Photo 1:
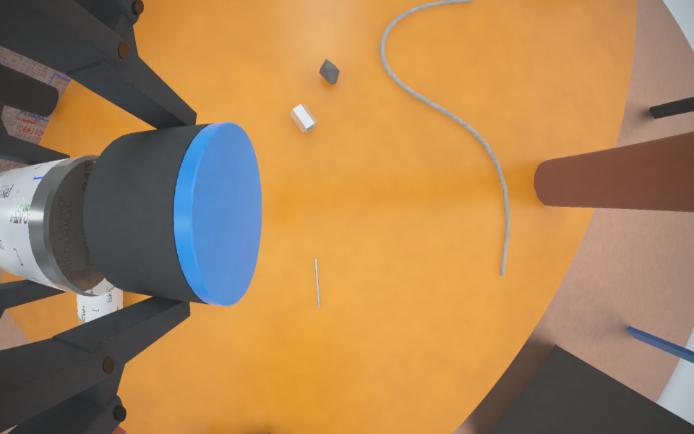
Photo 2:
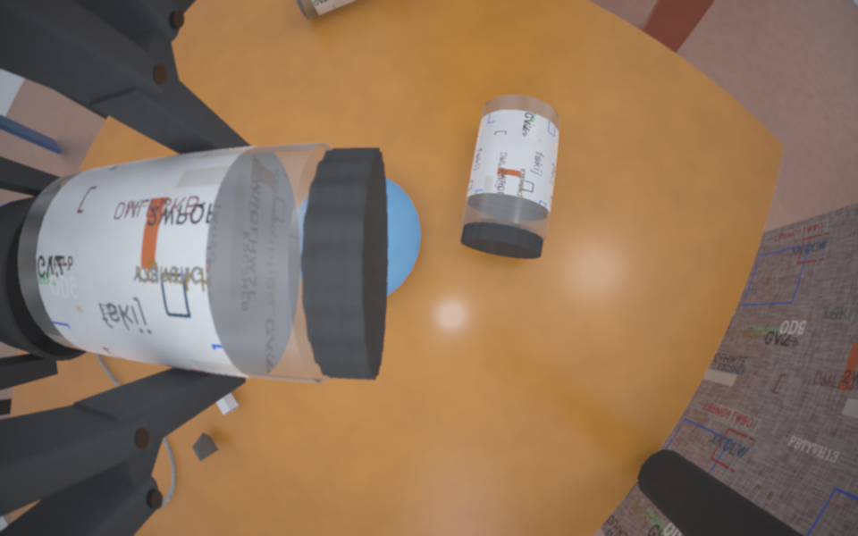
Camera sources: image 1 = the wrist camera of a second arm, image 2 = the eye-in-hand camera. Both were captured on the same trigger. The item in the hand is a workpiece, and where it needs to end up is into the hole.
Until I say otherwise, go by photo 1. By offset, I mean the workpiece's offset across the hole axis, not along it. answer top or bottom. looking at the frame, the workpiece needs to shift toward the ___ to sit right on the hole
top
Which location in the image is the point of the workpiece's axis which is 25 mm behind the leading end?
[70, 224]
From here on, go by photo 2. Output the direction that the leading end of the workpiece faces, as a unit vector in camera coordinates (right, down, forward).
[-1.00, -0.01, -0.03]
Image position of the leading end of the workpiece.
[81, 260]
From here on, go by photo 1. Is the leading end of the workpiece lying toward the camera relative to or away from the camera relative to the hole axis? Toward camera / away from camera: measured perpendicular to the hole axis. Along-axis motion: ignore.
Toward
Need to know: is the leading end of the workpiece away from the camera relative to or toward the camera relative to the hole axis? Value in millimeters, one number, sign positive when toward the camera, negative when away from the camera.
7
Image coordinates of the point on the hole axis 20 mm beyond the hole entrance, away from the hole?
[110, 212]
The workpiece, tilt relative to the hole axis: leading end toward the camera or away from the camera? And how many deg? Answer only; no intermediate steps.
0°
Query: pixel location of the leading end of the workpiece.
[99, 226]
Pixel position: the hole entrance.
[139, 212]
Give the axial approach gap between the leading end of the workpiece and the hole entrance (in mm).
21
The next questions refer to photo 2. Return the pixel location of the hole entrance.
[66, 276]
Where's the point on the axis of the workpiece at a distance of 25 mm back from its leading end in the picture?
[122, 260]
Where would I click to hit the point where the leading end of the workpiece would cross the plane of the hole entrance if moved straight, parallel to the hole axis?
[55, 259]
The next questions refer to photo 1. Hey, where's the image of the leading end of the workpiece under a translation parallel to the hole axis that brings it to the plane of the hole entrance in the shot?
[129, 227]
